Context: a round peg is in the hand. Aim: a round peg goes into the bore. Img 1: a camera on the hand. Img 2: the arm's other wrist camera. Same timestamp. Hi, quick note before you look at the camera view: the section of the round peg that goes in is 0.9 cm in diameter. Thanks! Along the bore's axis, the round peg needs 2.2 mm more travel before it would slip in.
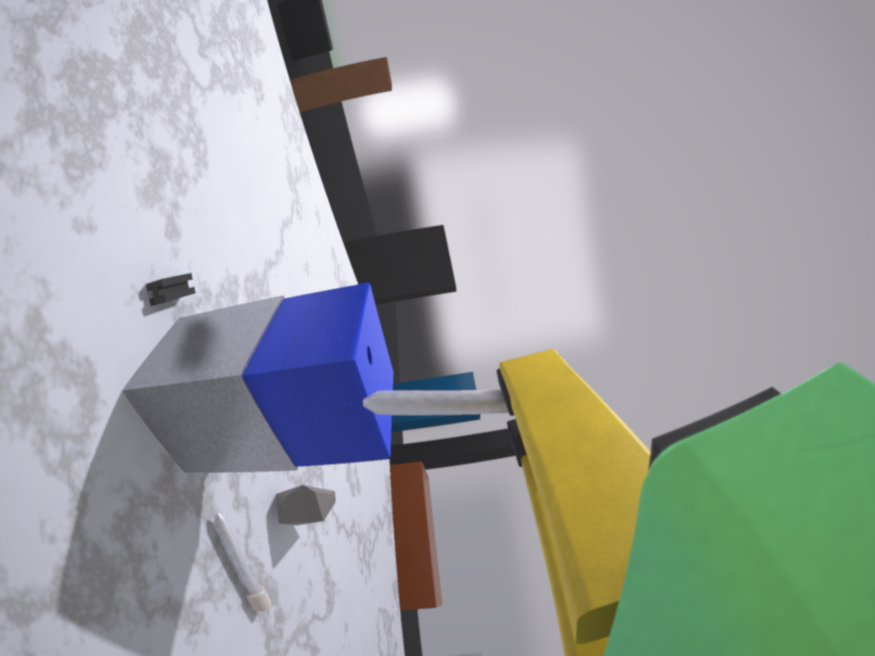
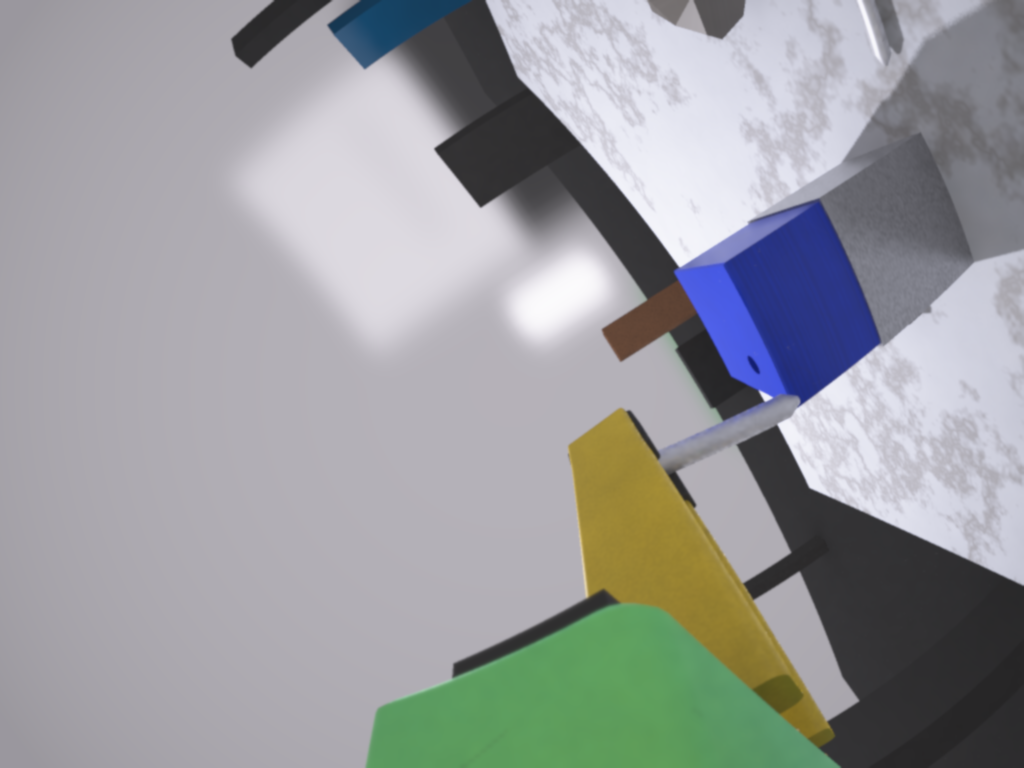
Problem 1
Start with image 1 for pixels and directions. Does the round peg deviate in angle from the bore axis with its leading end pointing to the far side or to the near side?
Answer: Near side

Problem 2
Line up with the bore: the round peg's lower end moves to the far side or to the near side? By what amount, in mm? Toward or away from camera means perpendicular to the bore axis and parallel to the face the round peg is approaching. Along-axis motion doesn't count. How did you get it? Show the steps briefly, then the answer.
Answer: Image 1: leading end at (363, 402), bore at (369, 355)
Image 2: leading end at (797, 399), bore at (753, 365)
Let g be the gap along the axis, d the offset away from image 1's camera, and s the offset downward in image 1
s ≈ 18.9 mm
In image 1 it looks -4.9 mm out along the axis: 0.98 g + 0.21 d - 0.01 s = -4.9
In image 2 it looks 19.1 mm across the axis (down is positive): -0.87 d - 0.49 s = 19.1
Solving: g = 2.2 mm, d = -32.6 mm
Answer: Far side, 32.6 mm

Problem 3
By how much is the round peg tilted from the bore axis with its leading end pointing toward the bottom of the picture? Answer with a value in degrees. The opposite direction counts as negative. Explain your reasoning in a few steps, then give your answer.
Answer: Leading end at (363, 402)
50 mm back along its center line: (497, 401)
If it were straight, that would be at (497, 382)
The difference has a component of 19.5 px toward the bottom of the picture
At about 2.67 px/mm, that's 19.5 / 2.67 = 7.3 mm
Its rear end leans asin(7.3 / 50) = 8° that way, so its leading end points toward the top of the picture
Answer: -8
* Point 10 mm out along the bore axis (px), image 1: (390, 352)
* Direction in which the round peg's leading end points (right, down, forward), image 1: [-1.00, 0.00, -0.05]
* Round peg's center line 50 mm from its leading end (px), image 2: (673, 458)
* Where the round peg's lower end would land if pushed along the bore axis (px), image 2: (802, 396)
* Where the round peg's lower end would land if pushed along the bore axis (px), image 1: (358, 403)
